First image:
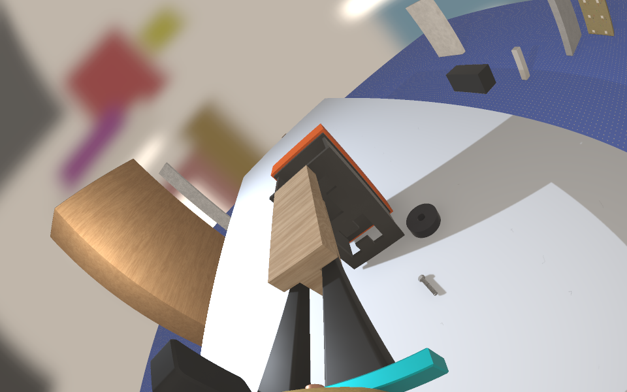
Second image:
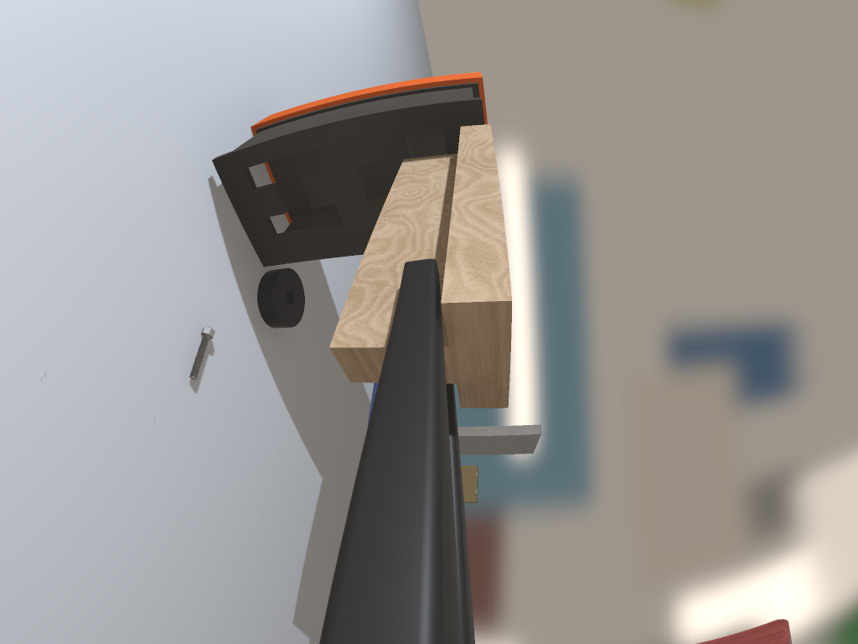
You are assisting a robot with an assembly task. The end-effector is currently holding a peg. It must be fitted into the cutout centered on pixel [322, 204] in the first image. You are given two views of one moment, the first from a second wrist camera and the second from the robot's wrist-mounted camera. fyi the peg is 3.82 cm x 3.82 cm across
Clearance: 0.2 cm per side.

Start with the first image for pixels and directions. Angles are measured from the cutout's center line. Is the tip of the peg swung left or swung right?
It's swung left.

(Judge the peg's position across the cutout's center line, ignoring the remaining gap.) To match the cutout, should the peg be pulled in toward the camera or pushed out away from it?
Pushed out

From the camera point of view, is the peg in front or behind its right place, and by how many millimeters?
In front, 16.1 mm

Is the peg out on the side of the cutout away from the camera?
No

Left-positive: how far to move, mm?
-15.0 mm

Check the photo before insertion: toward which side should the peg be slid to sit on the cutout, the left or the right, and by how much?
The right, 15.0 mm

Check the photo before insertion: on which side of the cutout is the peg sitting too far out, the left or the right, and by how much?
The left, 15.0 mm
